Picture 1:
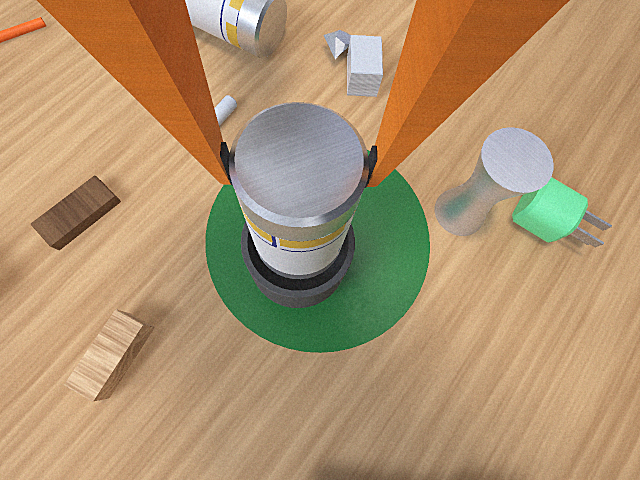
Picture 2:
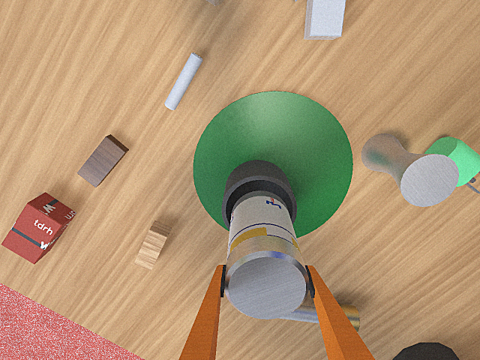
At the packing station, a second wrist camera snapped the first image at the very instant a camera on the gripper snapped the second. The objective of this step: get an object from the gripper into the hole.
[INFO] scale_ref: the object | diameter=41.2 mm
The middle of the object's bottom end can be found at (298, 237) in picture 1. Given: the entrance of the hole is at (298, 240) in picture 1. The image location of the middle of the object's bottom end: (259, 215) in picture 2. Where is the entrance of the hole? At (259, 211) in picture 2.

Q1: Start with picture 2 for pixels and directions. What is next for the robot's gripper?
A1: It's lined up and straight, so push it straight in.

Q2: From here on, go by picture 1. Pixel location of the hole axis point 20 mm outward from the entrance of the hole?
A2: (298, 226)

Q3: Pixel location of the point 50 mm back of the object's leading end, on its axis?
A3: (299, 194)

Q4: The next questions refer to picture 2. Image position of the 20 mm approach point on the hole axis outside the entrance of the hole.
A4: (260, 224)

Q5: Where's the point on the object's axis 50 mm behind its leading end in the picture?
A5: (263, 257)

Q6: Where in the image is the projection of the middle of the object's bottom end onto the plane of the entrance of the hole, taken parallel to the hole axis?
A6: (259, 211)

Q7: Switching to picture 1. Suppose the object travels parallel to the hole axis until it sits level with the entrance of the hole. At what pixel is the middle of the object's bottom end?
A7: (298, 241)

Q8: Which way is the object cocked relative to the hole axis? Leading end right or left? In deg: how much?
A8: 0 degrees
